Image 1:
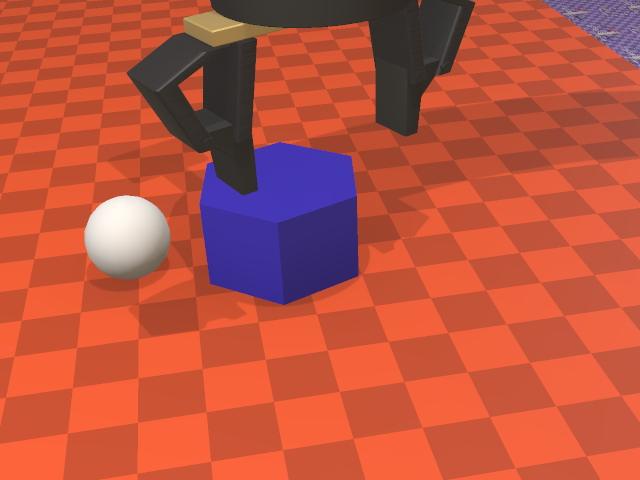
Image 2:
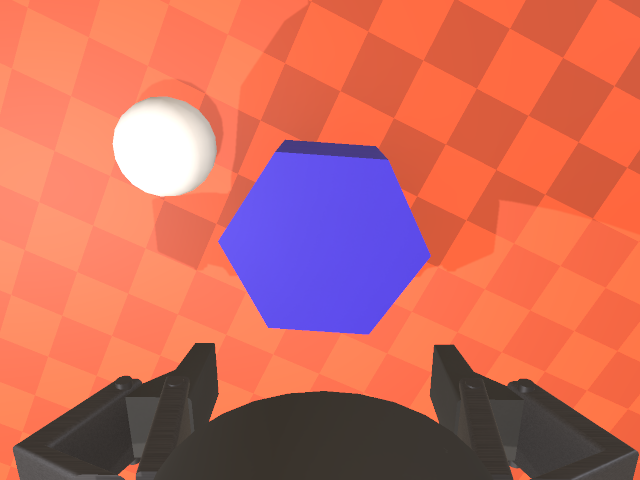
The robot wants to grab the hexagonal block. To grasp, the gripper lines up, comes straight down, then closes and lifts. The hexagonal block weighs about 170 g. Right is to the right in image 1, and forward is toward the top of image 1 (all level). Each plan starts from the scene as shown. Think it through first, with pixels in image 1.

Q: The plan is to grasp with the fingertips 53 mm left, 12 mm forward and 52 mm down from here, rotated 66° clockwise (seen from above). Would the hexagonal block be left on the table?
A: Open fingertips: (149, 228) and (278, 267)
Their height above the table: 18 mm
Way in: a finger hits the hexagonal block at (287, 209).
Answer: Yes.

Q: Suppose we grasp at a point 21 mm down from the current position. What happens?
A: Open fingertips: (249, 225) and (390, 171)
Their height above the table: 48 mm
Way in: clear.
Between the pads: nothing. They close 5 mm short of it.
Answer: The fingers miss it, and close on air.
